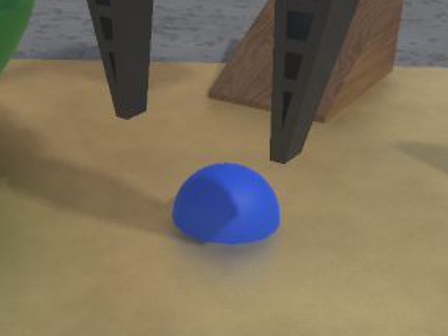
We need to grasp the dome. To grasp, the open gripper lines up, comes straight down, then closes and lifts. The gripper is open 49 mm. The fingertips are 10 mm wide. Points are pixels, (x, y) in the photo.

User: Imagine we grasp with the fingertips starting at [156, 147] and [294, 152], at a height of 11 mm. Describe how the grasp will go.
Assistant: The fingers miss it, and close on air.
